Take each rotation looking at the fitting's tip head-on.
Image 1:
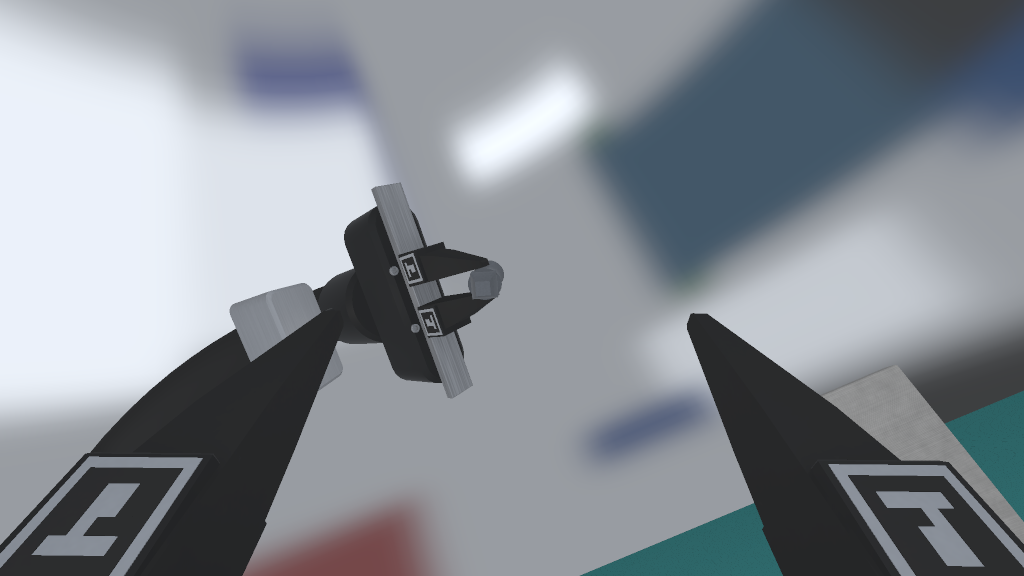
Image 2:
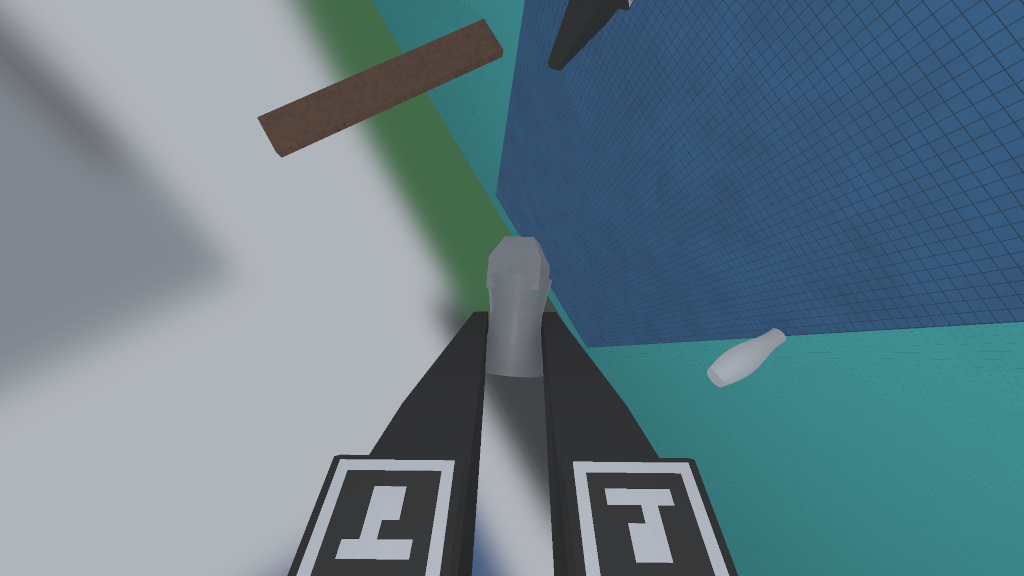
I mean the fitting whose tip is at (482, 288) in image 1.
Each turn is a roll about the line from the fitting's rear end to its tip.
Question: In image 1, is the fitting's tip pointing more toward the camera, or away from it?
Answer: toward

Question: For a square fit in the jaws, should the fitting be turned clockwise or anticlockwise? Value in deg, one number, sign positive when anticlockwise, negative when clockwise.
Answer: 14.0

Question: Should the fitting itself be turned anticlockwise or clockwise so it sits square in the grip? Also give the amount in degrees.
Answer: anticlockwise, 14.0°
